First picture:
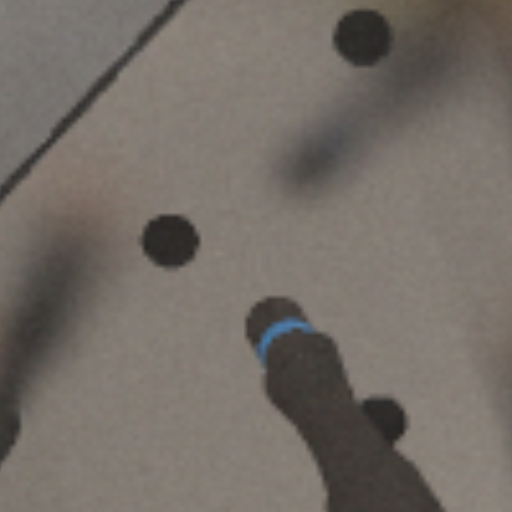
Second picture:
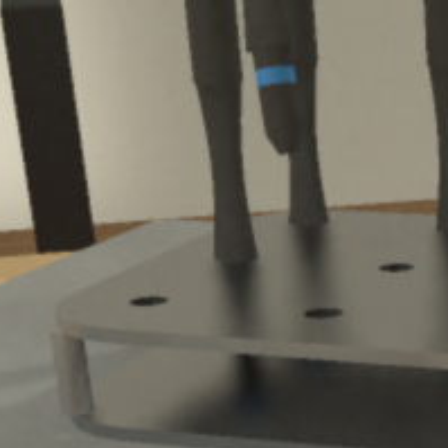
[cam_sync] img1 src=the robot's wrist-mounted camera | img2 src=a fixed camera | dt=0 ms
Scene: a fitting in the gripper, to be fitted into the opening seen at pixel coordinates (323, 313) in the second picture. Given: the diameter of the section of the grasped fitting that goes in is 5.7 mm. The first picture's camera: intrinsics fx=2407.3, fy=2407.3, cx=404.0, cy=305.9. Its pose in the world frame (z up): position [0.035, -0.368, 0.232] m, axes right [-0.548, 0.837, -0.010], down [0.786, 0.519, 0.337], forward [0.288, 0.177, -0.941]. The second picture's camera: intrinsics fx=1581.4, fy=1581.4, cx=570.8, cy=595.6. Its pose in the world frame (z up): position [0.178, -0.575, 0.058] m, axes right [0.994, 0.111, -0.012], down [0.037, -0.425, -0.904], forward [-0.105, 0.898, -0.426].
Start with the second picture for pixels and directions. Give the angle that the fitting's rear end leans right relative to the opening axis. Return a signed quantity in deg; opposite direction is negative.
-4
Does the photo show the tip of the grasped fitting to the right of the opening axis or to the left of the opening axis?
left
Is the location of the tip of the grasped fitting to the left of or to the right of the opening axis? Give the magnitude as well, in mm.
left, 3 mm
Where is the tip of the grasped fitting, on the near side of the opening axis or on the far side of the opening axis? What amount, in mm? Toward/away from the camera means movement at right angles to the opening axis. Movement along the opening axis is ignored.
far side, 11 mm
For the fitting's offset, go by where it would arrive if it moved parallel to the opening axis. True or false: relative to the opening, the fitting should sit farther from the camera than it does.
False
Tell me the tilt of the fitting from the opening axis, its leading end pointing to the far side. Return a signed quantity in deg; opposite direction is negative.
-14
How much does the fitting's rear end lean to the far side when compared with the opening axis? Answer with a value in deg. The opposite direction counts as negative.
14
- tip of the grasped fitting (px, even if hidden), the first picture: x=268, y=314
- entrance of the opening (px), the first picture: x=170, y=241
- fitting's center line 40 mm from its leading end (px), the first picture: x=364, y=479
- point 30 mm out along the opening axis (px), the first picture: x=136, y=343
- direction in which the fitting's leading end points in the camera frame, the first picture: [-0.24, -0.33, 0.91]
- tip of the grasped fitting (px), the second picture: x=287, y=153
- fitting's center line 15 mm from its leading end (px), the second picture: x=271, y=49
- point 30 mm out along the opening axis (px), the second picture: x=306, y=106
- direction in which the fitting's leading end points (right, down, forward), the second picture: [0.13, 0.97, 0.21]
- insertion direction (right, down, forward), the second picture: [0.01, 0.90, 0.43]
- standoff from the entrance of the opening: 22 mm
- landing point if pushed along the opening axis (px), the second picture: x=299, y=295
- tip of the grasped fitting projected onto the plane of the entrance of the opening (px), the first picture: x=282, y=242
